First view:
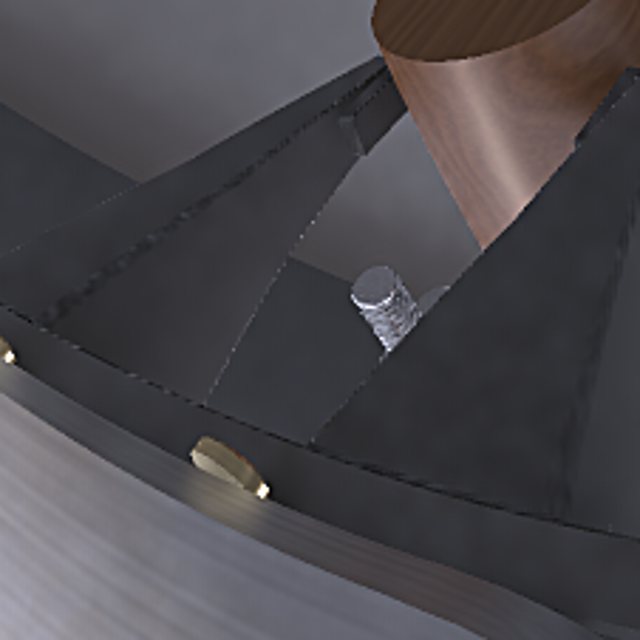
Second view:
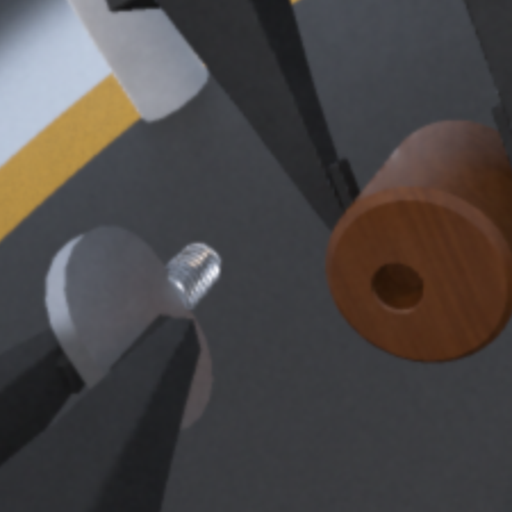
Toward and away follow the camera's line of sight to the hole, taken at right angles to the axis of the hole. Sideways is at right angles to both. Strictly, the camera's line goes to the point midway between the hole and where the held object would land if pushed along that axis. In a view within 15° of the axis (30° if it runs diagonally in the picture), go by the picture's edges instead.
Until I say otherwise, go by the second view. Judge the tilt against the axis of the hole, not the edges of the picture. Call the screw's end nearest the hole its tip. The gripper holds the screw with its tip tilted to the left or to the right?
The tip is tilted to the right.
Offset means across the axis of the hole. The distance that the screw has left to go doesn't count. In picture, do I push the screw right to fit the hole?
Yes
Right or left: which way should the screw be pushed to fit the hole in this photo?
It should be pushed to the right.
